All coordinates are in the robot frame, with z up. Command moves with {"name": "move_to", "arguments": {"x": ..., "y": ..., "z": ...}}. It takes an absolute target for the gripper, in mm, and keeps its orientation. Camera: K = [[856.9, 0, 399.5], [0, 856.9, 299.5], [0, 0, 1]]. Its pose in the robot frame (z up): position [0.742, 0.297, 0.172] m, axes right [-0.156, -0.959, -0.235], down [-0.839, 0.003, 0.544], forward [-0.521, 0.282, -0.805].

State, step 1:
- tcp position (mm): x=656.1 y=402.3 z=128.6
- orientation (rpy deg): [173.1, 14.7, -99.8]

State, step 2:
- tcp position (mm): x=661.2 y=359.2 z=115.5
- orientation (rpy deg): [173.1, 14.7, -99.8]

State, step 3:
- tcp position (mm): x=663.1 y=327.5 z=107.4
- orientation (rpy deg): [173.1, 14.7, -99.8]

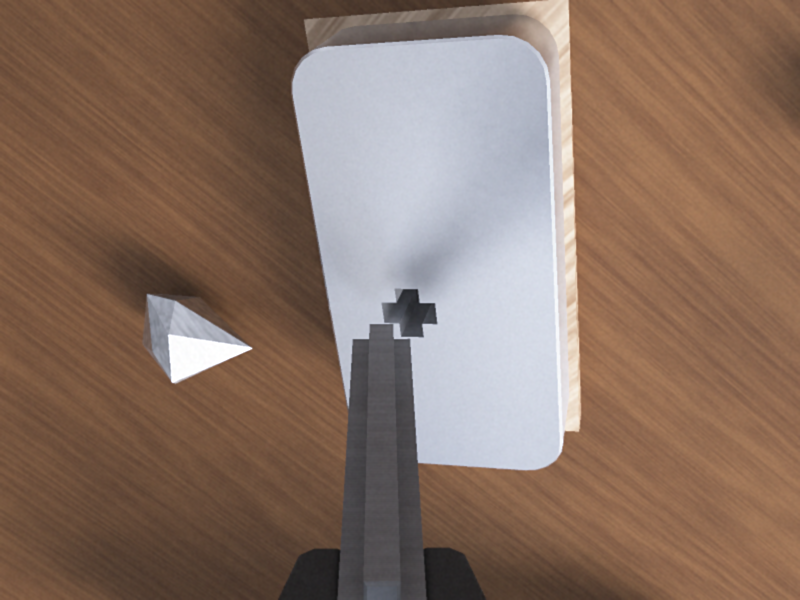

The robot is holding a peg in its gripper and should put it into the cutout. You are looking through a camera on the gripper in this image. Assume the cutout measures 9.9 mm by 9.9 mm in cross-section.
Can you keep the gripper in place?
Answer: {"name": "move_to", "arguments": {"x": 663.1, "y": 327.5, "z": 107.4}}
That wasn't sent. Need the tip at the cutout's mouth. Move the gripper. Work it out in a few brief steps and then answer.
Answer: Now at x=663.1 y=327.5 z=107.4
Move by x=-1.4 y=-1.7 z=-12.5
x: 663.1 - 1.4 = 661.7
y: 327.5 - 1.7 = 325.8
z: 107.4 - 12.5 = 94.9
Final answer: {"name": "move_to", "arguments": {"x": 661.7, "y": 325.8, "z": 94.9}}
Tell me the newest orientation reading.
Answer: [173.1, 14.7, -99.8]
